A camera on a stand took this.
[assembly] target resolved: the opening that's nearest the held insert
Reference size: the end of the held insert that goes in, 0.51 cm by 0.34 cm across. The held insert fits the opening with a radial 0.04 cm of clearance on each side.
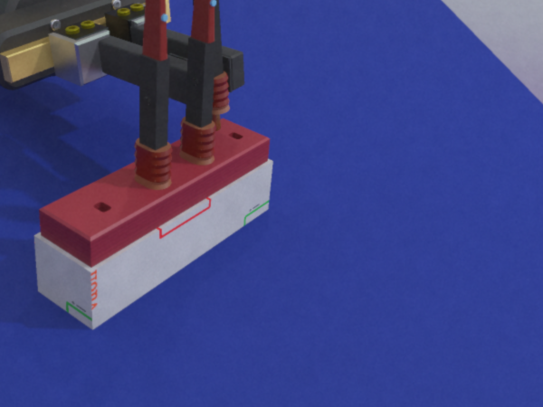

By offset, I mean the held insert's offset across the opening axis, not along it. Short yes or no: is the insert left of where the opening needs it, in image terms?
Yes
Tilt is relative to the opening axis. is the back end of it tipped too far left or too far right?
left
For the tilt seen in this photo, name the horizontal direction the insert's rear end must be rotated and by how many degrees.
Right, 6°
